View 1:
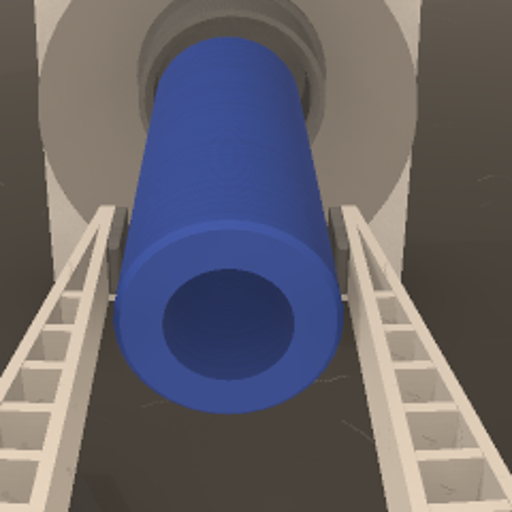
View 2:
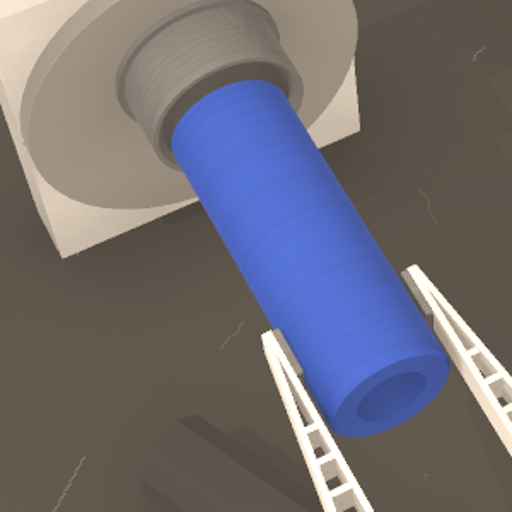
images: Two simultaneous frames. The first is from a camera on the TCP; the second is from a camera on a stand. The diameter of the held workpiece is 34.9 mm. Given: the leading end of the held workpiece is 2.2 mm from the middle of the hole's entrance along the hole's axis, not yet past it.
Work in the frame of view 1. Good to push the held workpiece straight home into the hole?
Yes. It's lined up and straight, so push it straight in.
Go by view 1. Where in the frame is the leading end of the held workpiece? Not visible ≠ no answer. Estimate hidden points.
(227, 106)
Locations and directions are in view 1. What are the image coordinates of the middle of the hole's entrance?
(232, 101)
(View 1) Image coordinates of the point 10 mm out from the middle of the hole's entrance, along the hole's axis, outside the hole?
(232, 115)
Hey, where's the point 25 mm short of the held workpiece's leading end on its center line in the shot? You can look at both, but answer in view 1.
(227, 145)
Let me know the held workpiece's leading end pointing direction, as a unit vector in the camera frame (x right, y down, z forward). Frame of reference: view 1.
[0.00, -0.36, 0.93]
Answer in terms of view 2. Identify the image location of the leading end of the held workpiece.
(229, 125)
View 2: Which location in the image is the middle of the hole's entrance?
(229, 116)
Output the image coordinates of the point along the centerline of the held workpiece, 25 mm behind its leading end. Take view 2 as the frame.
(268, 190)
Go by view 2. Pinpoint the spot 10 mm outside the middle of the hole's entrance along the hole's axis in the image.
(245, 142)
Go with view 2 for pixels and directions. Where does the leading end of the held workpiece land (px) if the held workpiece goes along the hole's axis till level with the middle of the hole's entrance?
(226, 119)
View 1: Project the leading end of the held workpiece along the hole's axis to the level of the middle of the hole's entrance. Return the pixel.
(227, 103)
